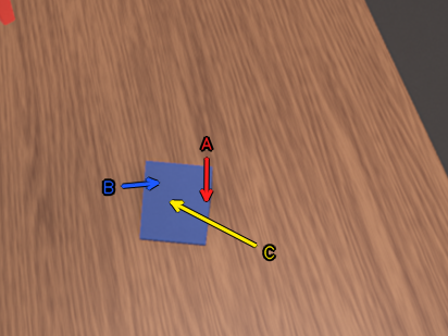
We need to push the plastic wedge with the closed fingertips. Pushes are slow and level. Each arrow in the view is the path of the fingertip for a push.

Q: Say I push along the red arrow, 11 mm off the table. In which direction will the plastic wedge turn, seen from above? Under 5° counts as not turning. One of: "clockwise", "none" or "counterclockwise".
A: clockwise
